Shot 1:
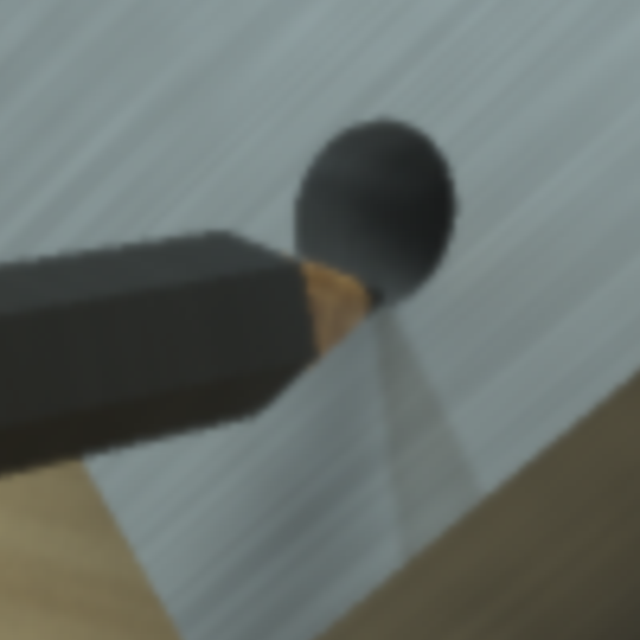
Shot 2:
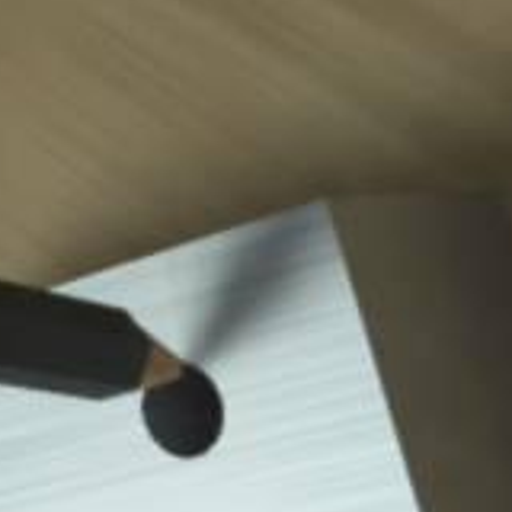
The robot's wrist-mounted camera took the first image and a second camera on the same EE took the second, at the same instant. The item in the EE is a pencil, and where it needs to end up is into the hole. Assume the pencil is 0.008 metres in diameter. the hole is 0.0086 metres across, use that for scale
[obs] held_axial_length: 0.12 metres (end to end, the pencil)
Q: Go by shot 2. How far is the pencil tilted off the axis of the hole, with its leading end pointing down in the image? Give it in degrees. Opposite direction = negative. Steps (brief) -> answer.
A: Leading end at (187,370)
20 mm back along its center line: (55,343)
If it were straight, that would be at (53,395)
The difference has a component of 50.2 px up in the image
At about 12.66 px/mm, that's 50.2 / 12.66 = 4.0 mm
Its rear end leans asin(4.0 / 20) = 12° that way, so its leading end points down in the image
=> 12
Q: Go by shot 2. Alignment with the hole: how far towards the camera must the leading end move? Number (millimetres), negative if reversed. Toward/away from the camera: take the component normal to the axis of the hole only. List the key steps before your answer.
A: Shot 2: leading end at (187,370), hole at (182,410)
Shot 1: leading end at (376,297), hole at (373,215)
Let g be the gap along the axis, d the offset away from shot 2's camera, and s the offset downward in shot 2
s ≈ -3.3 mm
In shot 2 it looks -1.3 mm out along the axis: 0.55 g + 0.84 d + 0.02 s = -1.3
In shot 1 it looks -0.9 mm out along the axis: 0.56 g - 0.57 d + 0.61 s = -0.9
Solving: g = 0.3 mm, d = -1.7 mm
=> -1.7
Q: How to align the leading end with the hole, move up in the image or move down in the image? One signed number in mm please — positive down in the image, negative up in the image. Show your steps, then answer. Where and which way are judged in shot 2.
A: Leading end at (187,370), hole at (182,410)
Gap along the axis ≈ 0.2 mm
Pushed straight in, it lands at (189,369)
Its miss has a component of 38.2 px up in the image
Scale that way ≈ 11.51 px/mm
Offset = 38.2 / 11.51 = 3.3 mm
=> 3.3
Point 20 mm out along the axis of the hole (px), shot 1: (102,159)
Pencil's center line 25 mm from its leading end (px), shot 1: (66,357)
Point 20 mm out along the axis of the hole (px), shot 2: (47,439)
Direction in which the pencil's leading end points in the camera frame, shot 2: [0.67, 0.20, 0.72]
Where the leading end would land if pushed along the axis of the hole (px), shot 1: (378,297)
